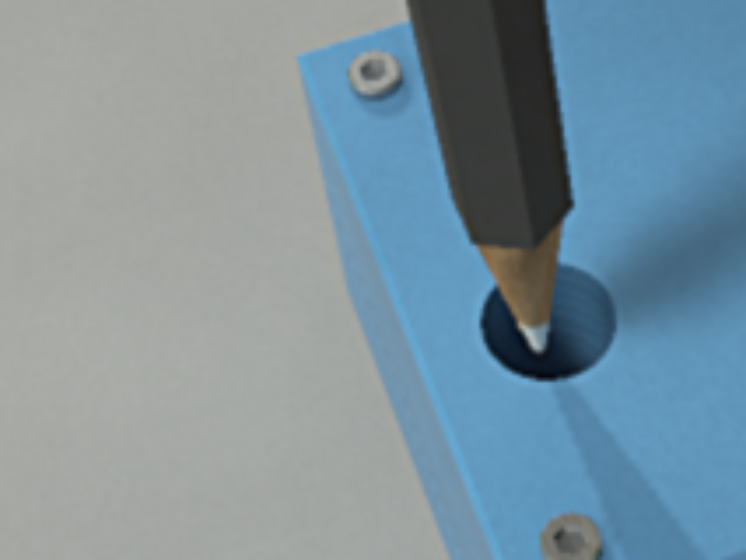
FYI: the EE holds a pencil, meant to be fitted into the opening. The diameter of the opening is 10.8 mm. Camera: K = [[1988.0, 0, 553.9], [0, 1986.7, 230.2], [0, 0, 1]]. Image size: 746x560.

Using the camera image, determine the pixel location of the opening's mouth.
(548, 320)
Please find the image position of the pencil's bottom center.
(539, 346)
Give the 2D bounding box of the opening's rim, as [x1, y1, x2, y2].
[480, 262, 616, 381]
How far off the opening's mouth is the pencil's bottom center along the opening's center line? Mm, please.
0 mm
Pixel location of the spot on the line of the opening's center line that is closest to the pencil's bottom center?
(548, 319)
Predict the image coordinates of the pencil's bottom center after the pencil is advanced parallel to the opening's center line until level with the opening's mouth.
(539, 347)
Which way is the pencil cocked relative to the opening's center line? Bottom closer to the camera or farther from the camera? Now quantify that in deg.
Closer, 1.2°
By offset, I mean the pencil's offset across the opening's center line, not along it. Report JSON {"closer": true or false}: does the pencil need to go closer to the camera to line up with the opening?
{"closer": false}
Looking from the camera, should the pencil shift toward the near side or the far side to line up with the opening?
Far side
